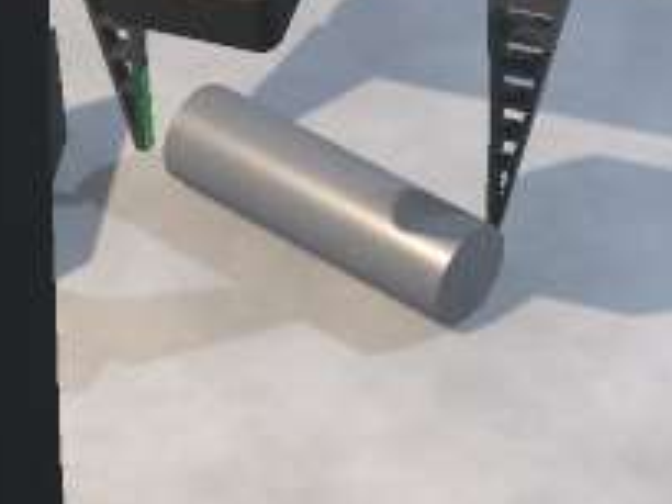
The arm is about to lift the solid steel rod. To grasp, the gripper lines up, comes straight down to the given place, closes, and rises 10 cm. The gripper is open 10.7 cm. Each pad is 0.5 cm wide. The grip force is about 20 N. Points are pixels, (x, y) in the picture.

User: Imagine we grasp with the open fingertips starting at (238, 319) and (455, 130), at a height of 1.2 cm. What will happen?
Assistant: It's held firmly, and lifts cleanly.
